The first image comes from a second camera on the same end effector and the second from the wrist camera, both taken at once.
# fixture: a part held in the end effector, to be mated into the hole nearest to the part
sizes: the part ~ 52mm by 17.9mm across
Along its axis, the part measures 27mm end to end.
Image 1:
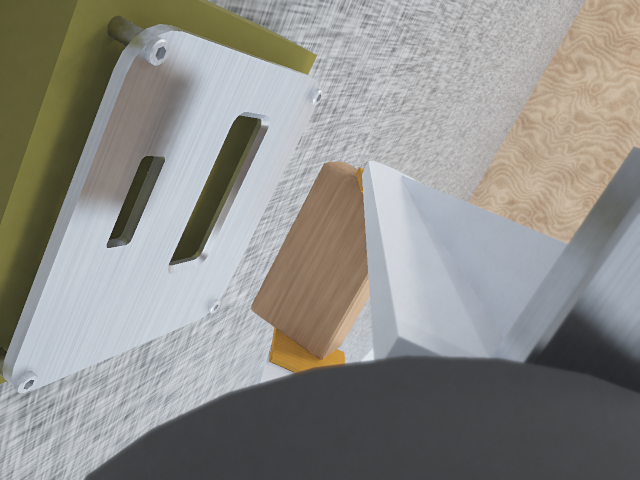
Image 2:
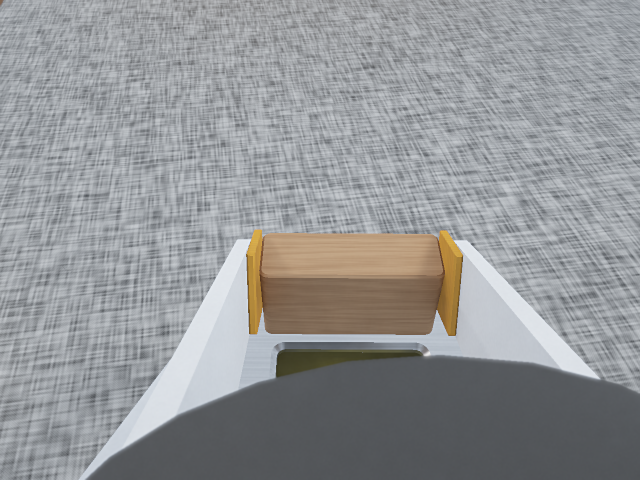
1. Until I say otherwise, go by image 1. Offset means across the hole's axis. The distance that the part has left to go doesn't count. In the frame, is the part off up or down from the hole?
up
